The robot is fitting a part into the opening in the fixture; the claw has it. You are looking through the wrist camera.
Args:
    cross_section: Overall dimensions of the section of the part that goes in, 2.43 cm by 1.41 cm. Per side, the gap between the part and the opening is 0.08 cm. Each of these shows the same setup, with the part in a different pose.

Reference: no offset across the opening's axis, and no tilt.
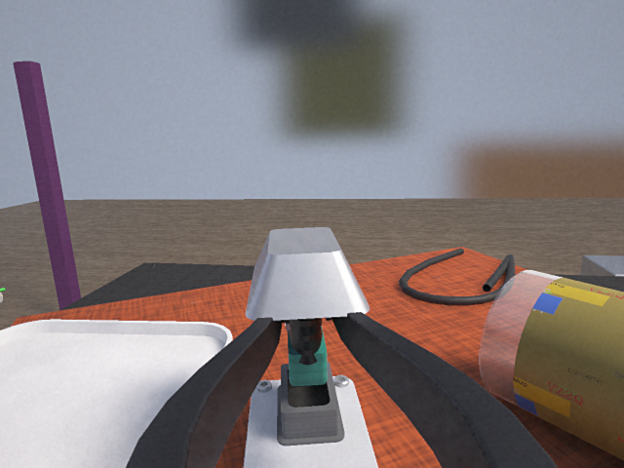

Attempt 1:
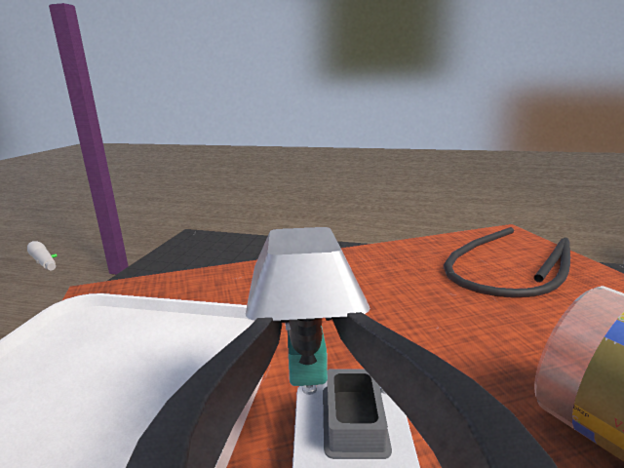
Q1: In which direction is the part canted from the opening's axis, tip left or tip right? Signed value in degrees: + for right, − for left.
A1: +1
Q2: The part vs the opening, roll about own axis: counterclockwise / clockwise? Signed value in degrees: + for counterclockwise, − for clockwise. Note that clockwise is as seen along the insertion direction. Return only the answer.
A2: +5
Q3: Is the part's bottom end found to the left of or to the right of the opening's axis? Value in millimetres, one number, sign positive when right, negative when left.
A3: -18.9
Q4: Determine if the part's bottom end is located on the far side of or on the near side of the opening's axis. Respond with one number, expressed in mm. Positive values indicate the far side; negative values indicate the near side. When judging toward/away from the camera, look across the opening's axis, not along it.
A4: +2.6
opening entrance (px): (354, 396)
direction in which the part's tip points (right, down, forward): [0.03, 0.97, 0.23]

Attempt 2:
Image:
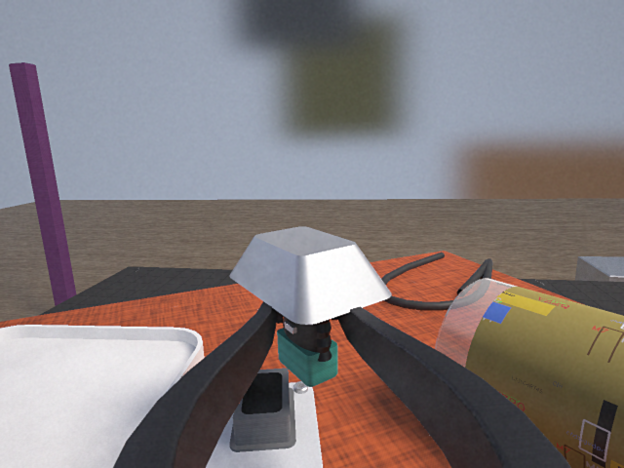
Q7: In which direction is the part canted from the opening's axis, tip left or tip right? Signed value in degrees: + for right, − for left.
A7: 0
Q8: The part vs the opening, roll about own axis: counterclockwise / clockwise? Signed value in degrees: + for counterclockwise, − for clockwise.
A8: +30
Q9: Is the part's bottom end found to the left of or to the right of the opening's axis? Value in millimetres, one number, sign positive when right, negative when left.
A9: +18.2
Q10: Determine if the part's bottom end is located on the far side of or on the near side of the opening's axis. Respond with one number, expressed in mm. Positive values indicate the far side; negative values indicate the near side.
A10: -4.1
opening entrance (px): (262, 391)
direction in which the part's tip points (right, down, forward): [0.03, 0.97, 0.23]

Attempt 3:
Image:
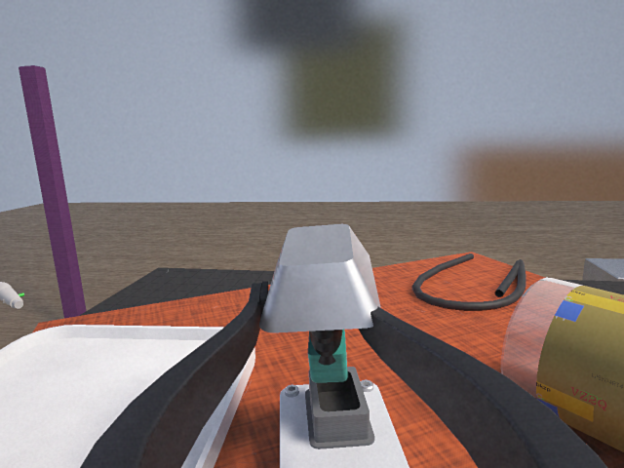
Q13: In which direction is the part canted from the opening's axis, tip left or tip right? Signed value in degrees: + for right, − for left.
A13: +4
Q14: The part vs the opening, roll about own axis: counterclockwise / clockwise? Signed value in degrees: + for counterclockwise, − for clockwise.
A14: -7
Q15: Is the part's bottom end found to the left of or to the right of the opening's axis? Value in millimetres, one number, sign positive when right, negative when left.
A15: -2.7
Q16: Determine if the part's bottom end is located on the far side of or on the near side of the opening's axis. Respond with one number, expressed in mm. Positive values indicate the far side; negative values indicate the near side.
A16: -0.3
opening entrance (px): (336, 389)
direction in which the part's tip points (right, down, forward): [0.10, 0.93, 0.34]

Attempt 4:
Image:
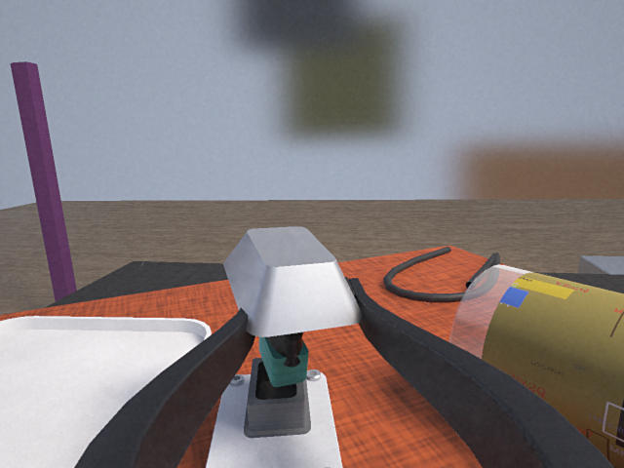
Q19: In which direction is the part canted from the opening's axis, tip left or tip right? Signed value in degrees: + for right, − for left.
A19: -5
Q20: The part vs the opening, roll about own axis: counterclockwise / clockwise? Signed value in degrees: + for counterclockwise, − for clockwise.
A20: +16
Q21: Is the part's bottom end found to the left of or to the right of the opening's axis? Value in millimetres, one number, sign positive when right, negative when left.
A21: +2.3
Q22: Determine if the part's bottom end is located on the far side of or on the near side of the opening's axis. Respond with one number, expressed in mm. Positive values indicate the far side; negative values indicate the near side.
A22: +0.9
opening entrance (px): (276, 377)
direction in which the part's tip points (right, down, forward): [-0.07, 0.94, 0.33]
